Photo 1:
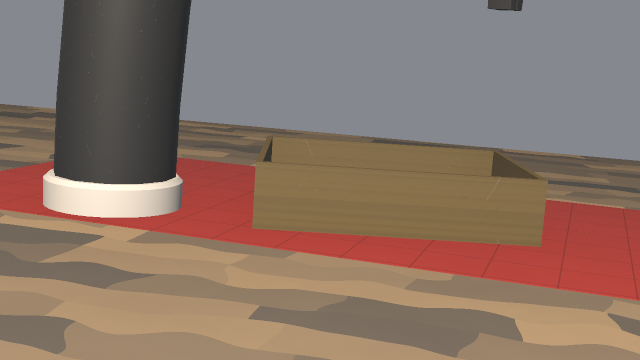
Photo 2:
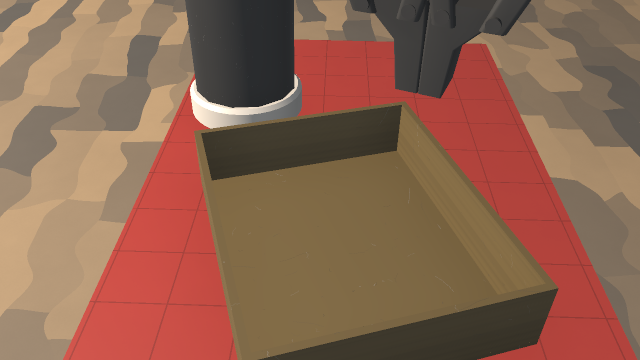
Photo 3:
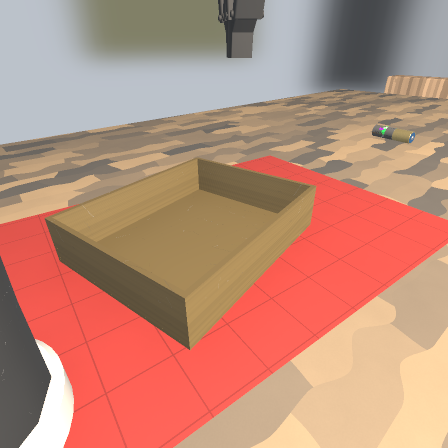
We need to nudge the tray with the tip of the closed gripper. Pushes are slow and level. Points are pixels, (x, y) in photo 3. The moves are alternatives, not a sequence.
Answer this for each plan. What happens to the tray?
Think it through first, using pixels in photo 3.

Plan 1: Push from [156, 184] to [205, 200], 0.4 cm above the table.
Center of mass: [195, 229]
Looking along the push, its line passes 6.4 cm left of the center of mass.
Pushing on the left turns it clockwise.
Answer: It slides, and turns clockwise by about 20° (seen from above).

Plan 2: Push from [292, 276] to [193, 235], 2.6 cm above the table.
Center of mass: [195, 229]
Looking along the push, its line passes 2.3 cm left of the center of mass.
Pushing on the left turns it clockwise.
Answer: It slides, and turns clockwise by about 15° (seen from above).
